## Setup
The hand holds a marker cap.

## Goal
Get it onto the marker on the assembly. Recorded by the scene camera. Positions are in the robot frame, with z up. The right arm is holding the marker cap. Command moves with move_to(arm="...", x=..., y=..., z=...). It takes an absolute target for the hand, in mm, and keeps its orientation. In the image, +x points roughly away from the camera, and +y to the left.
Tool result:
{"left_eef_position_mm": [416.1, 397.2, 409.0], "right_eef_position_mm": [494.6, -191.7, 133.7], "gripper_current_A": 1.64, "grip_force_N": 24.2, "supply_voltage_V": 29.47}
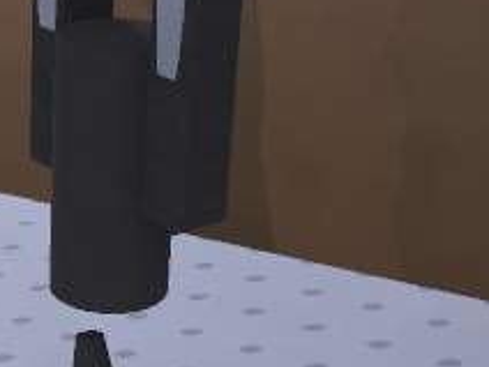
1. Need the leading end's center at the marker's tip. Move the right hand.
move_to(arm="right", x=490.7, y=-188.7, z=127.8)
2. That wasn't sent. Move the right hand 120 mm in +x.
move_to(arm="right", x=614.6, y=-191.7, z=133.7)
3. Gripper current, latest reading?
1.64 A
